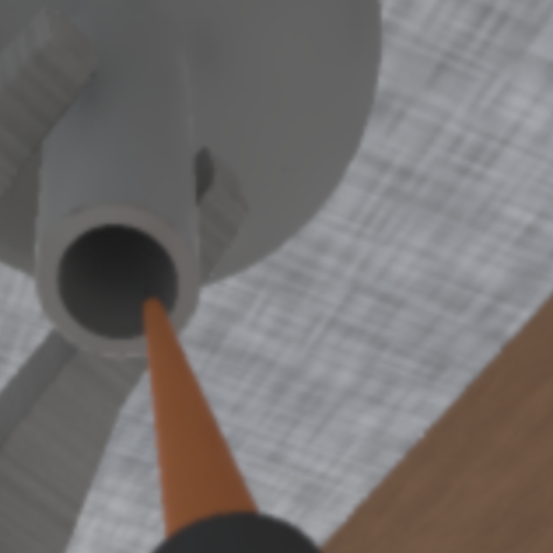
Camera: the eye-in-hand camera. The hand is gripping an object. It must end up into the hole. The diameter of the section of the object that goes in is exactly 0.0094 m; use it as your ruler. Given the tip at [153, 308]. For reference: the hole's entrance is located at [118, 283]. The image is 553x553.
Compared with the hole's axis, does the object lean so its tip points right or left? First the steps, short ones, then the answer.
Tip at [153, 308]
30 mm back along its center line: [200, 481]
If it were straight, that would be at [156, 486]
The difference has a component of 44.0 px right
At about 11.97 px/mm, that's 44.0 / 11.97 = 3.7 mm
Its tail end leans asin(3.7 / 30) = 7° that way, so its tip points left
Answer: left

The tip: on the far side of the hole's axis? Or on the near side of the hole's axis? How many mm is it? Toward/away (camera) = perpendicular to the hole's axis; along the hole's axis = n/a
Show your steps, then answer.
Tip at [153, 308], hole at [118, 283]
Gap along the axis ≈ 0.3 mm
Pushed straight in, it lands at [153, 306]
Its miss has a component of 22.2 px to the far side
Scale that way ≈ 10.05 px/mm
Offset = 22.2 / 10.05 = 2.2 mm
Answer: far side, 2.2 mm
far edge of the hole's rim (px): [118, 339]
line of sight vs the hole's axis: 27°
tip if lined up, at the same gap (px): [118, 284]
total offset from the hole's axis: 3.9 mm
